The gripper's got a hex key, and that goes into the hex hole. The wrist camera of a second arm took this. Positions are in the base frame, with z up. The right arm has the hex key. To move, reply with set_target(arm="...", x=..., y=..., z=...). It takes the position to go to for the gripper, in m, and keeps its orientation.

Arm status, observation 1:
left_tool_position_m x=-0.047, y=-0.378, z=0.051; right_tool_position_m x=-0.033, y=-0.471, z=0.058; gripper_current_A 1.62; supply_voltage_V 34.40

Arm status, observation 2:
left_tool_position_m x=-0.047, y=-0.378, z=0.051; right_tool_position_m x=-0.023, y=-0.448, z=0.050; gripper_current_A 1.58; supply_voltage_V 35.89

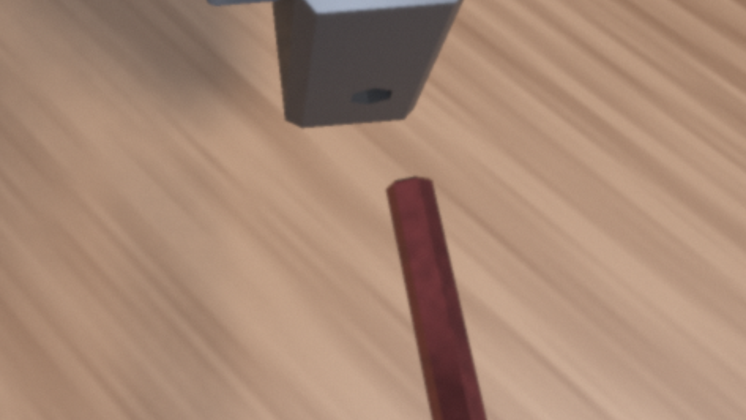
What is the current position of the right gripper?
x=-0.023, y=-0.448, z=0.050
